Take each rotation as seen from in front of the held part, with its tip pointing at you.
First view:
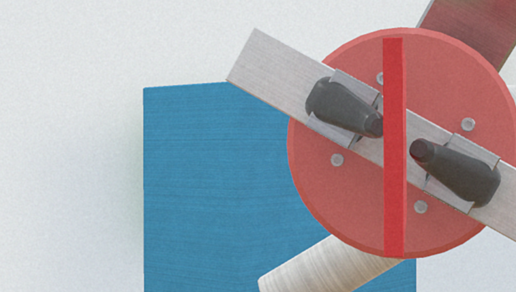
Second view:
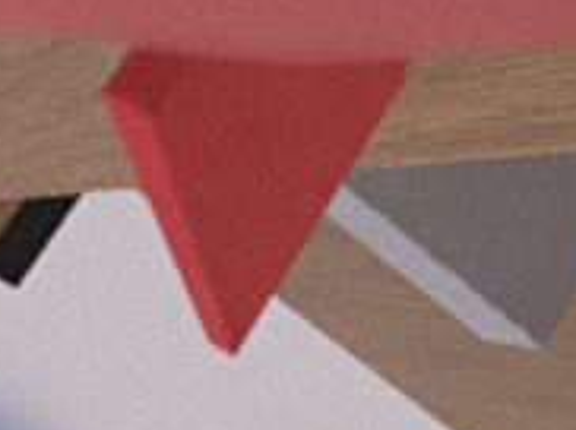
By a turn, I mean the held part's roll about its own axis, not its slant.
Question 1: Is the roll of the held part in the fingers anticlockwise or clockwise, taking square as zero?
Anticlockwise
